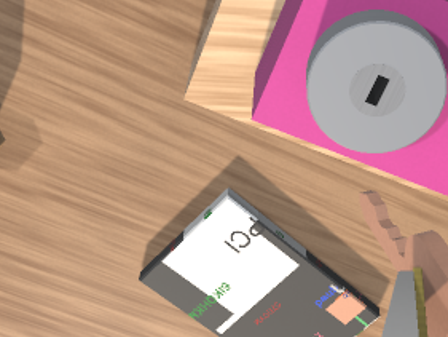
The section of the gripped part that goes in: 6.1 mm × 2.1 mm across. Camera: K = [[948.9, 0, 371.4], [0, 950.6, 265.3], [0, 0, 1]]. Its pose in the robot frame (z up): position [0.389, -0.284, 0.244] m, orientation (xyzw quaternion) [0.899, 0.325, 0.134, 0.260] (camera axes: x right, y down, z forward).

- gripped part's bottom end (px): (364, 195)
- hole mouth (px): (377, 90)
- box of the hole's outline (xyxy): [364, 74, 390, 106]
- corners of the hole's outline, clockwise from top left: (378, 74), (390, 79), (376, 106), (364, 101)
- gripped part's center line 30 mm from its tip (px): (438, 309)
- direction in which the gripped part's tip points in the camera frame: [-0.39, -0.64, 0.66]
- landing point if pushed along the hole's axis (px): (351, 97)
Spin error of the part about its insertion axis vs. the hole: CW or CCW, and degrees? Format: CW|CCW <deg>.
CCW 25
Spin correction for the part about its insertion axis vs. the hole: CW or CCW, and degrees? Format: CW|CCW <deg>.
CW 25
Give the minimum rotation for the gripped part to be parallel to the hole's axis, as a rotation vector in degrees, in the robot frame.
[5, -21, 0]
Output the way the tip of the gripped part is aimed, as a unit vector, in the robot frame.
[-0.35, -0.08, -0.93]
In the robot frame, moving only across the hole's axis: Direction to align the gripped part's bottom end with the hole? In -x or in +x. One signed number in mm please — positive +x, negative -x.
3
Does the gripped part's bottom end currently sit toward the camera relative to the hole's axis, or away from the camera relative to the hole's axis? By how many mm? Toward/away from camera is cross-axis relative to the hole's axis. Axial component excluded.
away, 1 mm
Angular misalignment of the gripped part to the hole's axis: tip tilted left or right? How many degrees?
left, 17°
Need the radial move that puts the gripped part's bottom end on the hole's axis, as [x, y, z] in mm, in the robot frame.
[3.2, 4.7, 0.0]
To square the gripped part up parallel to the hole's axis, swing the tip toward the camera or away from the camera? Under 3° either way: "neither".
away
